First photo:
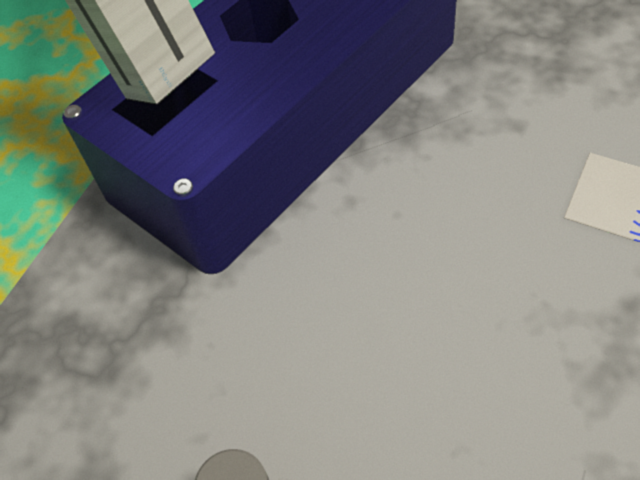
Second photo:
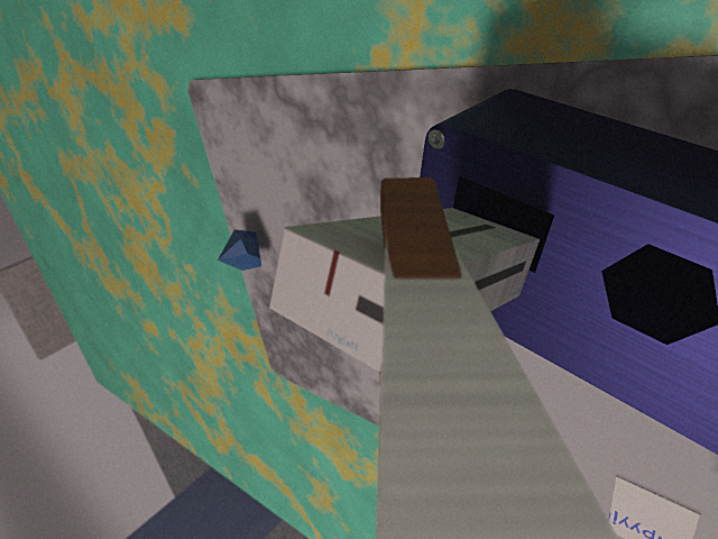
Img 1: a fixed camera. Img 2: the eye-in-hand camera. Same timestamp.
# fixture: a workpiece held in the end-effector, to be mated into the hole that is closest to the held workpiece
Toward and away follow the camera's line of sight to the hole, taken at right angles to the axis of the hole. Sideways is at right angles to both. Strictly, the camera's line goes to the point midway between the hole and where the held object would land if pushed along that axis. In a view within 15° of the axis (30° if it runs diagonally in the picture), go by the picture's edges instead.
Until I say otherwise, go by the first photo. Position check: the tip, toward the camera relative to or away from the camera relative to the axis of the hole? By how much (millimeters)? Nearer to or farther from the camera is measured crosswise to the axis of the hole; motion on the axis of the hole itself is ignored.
toward, 3 mm
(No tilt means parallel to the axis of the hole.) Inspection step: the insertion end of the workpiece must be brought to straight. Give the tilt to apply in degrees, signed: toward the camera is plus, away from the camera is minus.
-18.6°
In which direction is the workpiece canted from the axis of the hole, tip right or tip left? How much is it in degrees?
right, 9.8°
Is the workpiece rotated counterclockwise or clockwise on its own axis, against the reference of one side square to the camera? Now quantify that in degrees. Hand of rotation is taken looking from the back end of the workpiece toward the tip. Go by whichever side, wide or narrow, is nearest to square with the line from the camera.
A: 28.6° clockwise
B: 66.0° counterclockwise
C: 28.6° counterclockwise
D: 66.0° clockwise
C
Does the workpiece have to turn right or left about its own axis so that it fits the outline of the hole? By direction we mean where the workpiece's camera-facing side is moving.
left
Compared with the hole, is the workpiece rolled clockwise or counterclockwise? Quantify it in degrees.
counterclockwise, 4.0°
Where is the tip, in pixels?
x=170, y=76
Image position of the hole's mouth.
x=165, y=95
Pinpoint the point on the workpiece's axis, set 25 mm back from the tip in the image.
x=137, y=17
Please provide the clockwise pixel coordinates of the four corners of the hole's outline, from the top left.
x=111, y=109, x=177, y=56, x=218, y=80, x=152, y=136
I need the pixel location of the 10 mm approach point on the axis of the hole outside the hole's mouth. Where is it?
x=158, y=76
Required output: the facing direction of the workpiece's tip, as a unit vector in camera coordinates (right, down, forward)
[0.35, 0.70, 0.62]
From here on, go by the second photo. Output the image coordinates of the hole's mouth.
x=496, y=224
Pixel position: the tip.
x=485, y=250
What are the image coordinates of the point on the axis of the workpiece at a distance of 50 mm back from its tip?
x=412, y=272
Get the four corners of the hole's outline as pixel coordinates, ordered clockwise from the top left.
x=459, y=175, x=554, y=215, x=535, y=273, x=448, y=231
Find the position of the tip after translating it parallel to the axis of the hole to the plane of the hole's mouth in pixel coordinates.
x=500, y=237
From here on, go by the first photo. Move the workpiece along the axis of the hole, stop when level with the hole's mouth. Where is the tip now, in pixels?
x=177, y=96
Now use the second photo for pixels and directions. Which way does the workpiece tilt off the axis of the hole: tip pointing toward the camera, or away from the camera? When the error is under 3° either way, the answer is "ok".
away
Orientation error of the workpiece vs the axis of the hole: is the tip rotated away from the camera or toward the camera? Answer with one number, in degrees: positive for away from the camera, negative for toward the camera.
18.7
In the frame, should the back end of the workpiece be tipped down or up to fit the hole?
down
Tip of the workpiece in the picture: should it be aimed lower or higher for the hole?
higher
